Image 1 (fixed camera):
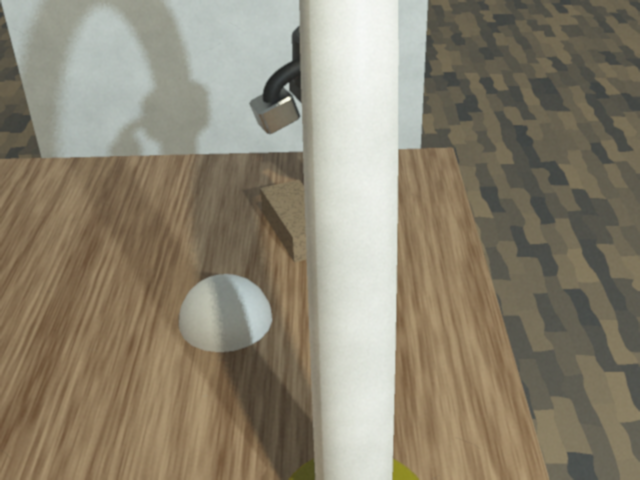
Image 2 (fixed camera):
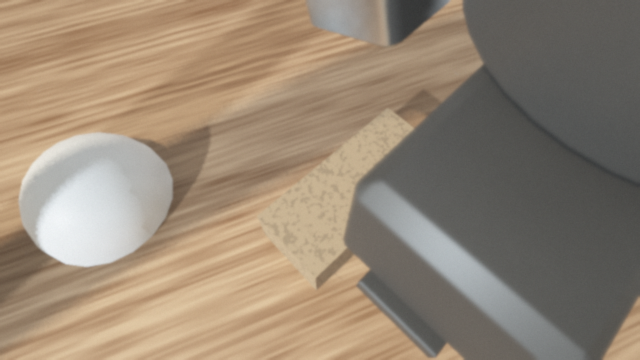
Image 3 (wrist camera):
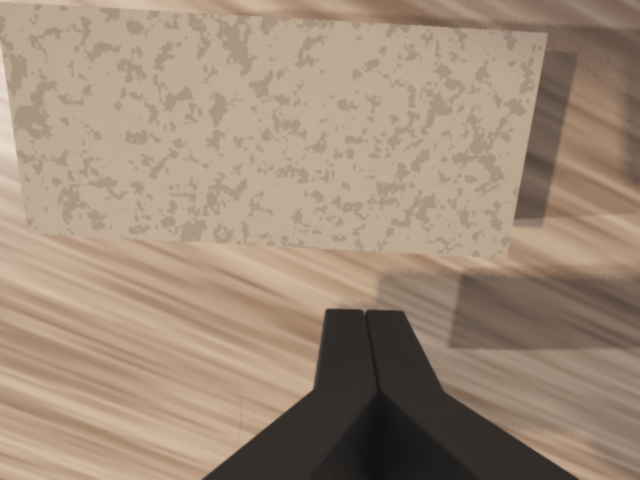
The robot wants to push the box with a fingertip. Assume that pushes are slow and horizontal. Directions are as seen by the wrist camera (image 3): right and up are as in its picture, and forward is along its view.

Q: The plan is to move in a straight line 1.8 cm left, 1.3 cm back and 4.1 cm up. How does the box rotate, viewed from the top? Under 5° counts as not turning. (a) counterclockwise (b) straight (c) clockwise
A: b

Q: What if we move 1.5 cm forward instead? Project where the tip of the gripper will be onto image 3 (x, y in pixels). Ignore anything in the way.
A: (356, 339)

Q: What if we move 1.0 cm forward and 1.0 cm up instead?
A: (358, 300)
